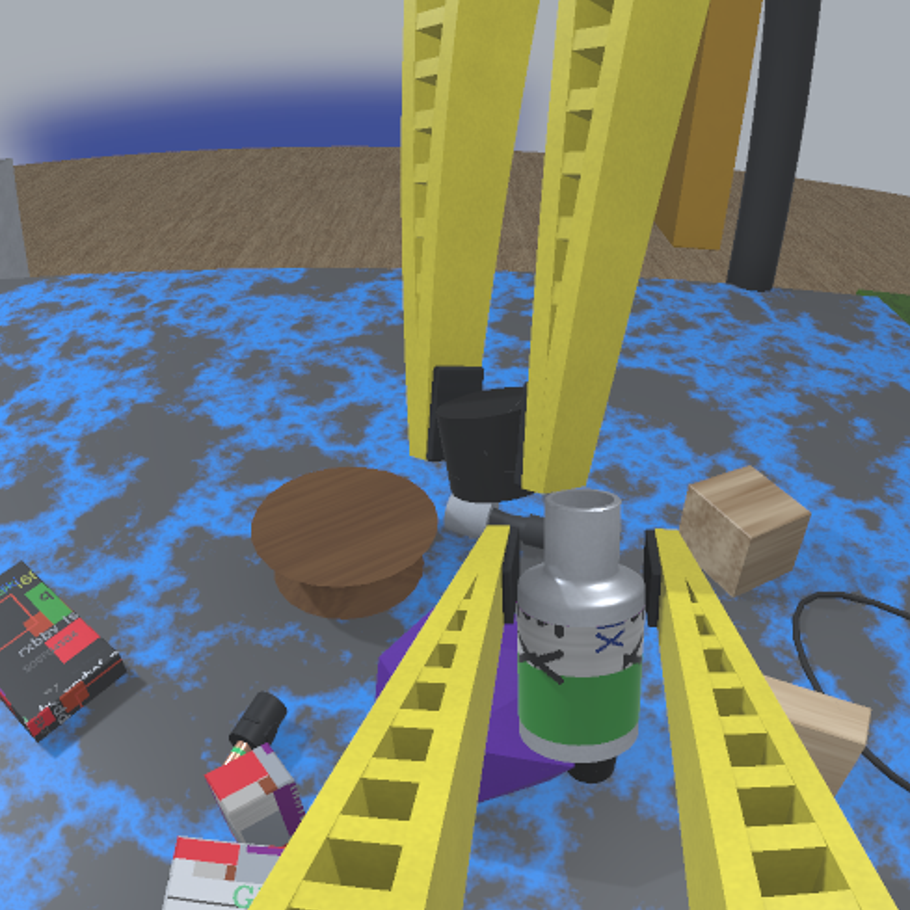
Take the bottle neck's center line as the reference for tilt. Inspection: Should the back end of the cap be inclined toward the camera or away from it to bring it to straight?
The back end should be inclined 5° away from the camera.
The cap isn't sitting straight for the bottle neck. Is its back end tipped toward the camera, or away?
Toward
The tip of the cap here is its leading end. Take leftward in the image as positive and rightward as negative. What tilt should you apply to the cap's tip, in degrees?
9°
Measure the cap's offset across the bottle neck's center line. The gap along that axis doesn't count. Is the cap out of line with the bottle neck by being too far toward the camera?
Yes
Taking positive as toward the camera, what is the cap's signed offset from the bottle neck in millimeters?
+4 mm
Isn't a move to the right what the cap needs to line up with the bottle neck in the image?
Yes
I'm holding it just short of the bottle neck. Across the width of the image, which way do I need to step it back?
To the right.
